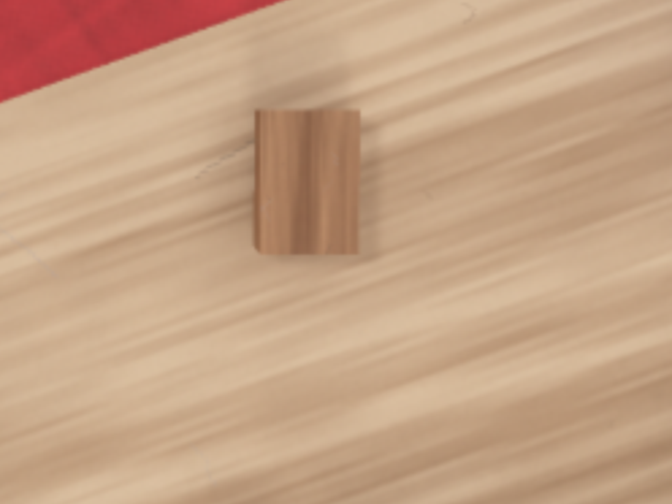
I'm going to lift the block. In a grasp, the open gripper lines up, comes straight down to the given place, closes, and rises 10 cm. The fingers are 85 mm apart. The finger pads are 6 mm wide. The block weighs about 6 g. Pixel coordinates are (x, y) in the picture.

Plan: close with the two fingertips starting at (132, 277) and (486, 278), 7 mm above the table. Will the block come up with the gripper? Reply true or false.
false
